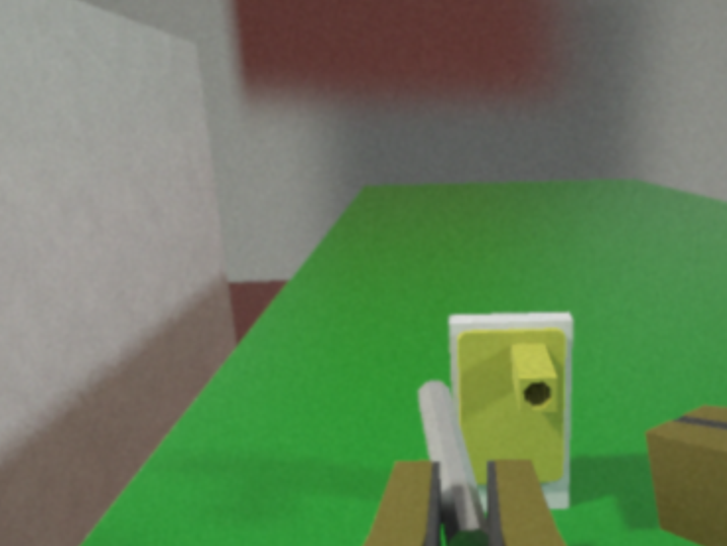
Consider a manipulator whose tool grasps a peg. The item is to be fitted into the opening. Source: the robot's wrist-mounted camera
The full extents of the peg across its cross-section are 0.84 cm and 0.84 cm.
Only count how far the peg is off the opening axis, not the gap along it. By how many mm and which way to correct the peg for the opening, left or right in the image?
30 mm right

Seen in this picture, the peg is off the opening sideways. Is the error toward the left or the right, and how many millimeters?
Toward the left, 30 mm

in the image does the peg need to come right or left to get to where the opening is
right

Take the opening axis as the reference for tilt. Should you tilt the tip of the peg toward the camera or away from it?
away

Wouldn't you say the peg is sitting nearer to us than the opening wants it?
Yes

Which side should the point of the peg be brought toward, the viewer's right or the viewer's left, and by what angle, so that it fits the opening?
The viewer's right, 8°

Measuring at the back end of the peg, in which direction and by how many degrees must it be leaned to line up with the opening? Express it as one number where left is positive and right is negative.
+8°

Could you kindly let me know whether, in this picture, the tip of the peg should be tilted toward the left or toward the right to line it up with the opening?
The tip should be tilted toward the right.
